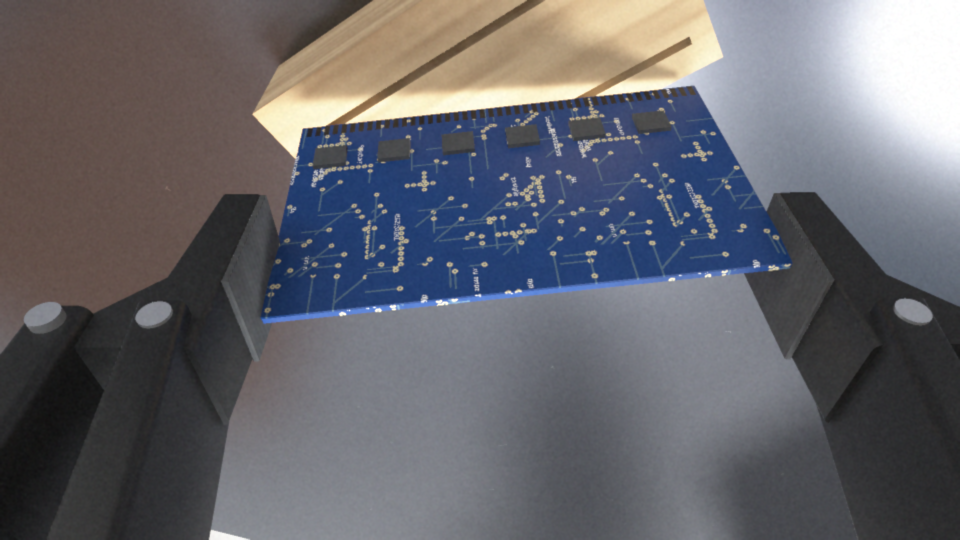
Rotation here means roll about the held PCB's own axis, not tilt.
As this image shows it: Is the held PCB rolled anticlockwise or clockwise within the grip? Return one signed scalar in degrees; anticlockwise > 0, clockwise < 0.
+5
